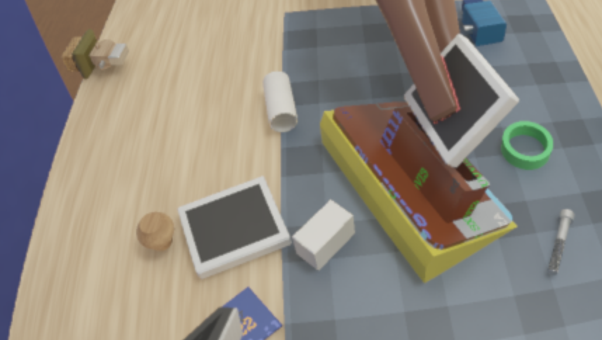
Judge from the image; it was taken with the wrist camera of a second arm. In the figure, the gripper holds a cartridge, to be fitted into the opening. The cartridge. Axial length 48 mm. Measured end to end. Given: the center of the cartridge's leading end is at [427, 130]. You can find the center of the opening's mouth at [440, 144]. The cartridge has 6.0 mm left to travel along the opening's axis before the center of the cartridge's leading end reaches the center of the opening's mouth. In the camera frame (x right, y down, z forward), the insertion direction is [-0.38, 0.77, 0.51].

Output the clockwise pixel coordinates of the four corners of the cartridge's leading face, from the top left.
[404, 97], [411, 101], [453, 167], [446, 163]
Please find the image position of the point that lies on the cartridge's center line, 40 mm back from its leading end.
[478, 75]
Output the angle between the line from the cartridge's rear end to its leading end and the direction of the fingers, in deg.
69.3°
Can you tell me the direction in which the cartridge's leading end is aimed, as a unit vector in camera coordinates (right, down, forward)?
[-0.65, 0.71, 0.27]
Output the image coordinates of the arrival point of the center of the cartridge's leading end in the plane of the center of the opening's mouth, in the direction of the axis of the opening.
[423, 139]
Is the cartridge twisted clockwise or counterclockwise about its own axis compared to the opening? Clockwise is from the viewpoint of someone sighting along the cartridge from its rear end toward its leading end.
Clockwise
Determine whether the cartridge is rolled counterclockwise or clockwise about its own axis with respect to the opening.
Clockwise
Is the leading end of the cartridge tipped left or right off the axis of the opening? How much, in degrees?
Left, 15.1°
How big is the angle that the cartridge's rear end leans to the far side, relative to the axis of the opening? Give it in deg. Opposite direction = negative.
14.5
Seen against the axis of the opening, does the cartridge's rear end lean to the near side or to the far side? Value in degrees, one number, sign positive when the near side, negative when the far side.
-14.5
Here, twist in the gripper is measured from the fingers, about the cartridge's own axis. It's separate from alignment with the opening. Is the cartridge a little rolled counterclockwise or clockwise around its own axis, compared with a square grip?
Clockwise
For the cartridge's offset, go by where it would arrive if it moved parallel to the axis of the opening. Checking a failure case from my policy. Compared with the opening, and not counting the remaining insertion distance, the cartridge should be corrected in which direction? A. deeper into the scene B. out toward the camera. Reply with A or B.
A
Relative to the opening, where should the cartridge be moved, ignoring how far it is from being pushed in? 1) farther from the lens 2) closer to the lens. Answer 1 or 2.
1
